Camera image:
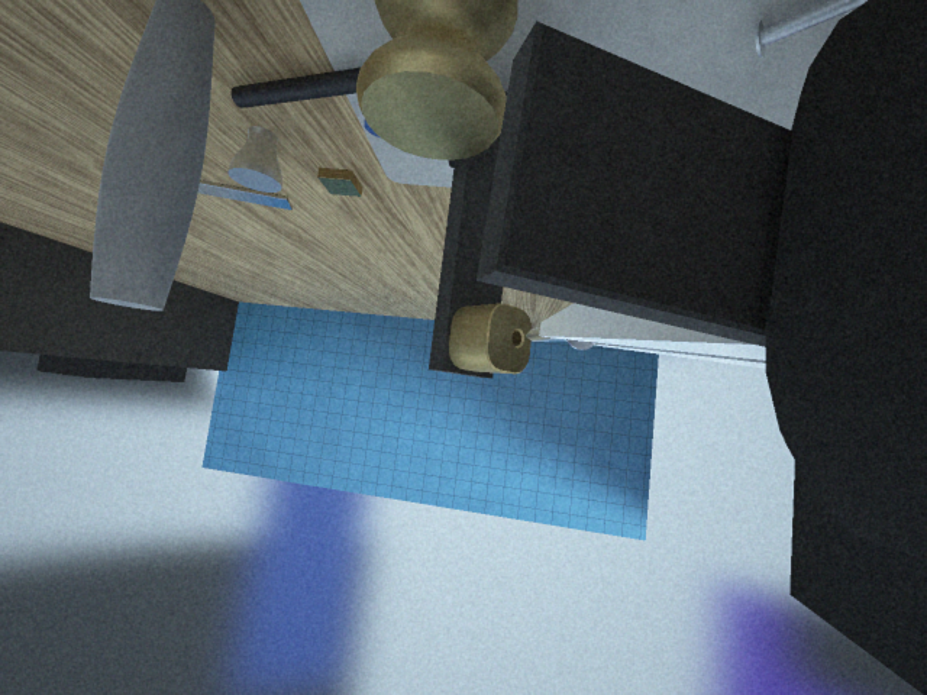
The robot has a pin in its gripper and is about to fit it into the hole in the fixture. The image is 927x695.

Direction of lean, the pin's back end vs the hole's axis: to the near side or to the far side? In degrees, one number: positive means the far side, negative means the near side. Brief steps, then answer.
If it were straight, the pin would be seen about 51° from end-on
It's seen about 25° from end-on
Its back end leans 51 - 25 = 26° to the near side, so its tip points to the far side
Answer: -26

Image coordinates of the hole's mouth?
(518, 338)

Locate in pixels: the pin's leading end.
(526, 335)

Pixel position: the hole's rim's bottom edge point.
(518, 345)

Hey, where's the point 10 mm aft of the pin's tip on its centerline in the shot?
(537, 334)

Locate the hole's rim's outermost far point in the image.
(523, 338)

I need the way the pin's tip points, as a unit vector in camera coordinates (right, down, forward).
[-0.28, 0.01, 0.96]

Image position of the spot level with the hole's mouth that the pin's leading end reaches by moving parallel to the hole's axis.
(521, 335)
